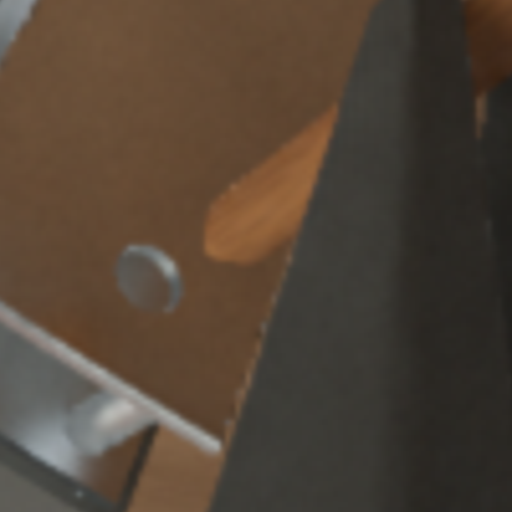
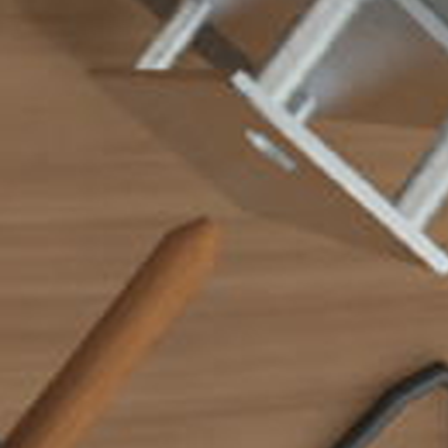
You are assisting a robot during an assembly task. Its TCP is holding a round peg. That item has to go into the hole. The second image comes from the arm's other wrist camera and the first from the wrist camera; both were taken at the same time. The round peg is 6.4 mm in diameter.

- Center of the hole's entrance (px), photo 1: (148, 279)
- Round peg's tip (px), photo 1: (215, 247)
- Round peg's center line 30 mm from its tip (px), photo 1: (425, 87)
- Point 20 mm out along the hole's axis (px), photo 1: (273, 193)
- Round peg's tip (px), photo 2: (211, 221)
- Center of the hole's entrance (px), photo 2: (271, 150)
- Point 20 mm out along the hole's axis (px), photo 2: (160, 292)
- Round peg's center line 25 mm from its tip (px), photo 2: (71, 402)
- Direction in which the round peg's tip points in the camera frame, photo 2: [0.61, -0.78, 0.15]
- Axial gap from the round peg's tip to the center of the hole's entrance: 10.5 mm
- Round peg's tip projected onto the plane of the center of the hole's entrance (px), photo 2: (269, 147)
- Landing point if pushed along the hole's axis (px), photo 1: (153, 290)
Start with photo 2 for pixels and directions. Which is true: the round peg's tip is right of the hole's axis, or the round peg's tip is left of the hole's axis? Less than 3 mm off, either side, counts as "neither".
neither
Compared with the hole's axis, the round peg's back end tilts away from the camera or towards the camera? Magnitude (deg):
Away, 1°
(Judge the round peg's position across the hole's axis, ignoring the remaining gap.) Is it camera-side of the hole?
Yes.
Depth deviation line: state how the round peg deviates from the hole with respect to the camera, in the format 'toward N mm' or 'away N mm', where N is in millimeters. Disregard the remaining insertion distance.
toward 1.0 mm
